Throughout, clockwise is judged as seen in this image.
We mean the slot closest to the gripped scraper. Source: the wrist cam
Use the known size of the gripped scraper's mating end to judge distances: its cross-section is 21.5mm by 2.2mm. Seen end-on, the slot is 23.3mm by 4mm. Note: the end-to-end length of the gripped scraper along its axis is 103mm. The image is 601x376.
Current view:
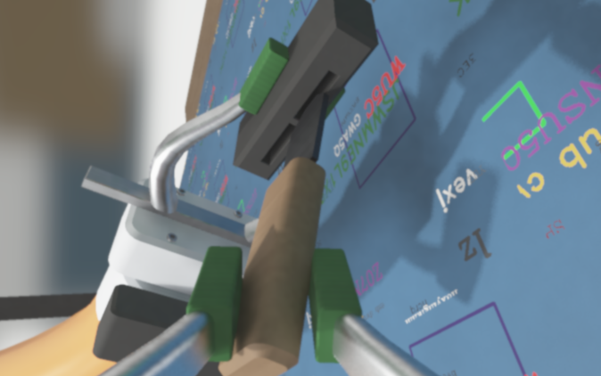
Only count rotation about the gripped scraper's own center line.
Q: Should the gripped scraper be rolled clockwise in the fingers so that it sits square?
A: no
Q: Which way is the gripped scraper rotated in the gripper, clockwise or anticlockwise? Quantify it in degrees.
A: clockwise, 29°
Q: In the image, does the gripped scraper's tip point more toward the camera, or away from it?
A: away
